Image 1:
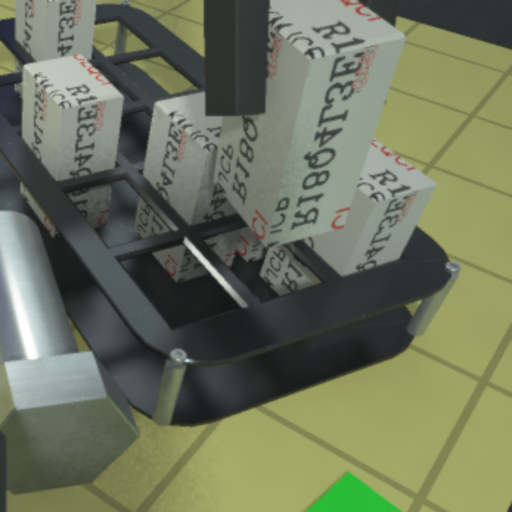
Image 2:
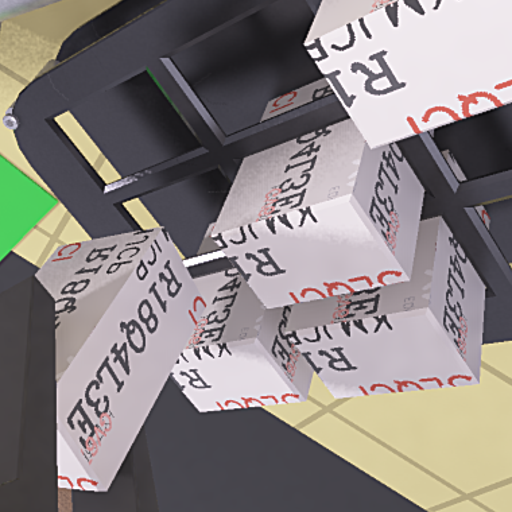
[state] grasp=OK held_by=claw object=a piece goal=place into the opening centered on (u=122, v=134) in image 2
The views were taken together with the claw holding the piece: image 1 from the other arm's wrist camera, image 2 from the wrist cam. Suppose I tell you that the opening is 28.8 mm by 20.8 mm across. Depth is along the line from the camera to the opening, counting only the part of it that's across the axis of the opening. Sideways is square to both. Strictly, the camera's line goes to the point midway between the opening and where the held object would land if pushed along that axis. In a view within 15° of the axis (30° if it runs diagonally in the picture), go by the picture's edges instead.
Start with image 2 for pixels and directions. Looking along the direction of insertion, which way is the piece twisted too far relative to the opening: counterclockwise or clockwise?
clockwise
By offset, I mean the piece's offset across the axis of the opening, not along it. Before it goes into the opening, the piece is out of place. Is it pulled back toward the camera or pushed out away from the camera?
Pushed out
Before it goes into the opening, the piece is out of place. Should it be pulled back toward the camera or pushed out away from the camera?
Pulled back
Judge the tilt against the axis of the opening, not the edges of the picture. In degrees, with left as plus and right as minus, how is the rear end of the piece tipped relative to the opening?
+5°
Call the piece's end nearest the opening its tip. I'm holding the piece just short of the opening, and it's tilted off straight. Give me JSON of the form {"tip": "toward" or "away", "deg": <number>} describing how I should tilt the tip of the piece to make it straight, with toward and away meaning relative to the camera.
{"tip": "toward", "deg": 3}
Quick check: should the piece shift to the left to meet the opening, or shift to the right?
It should shift to the left.
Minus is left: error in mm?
16.4 mm
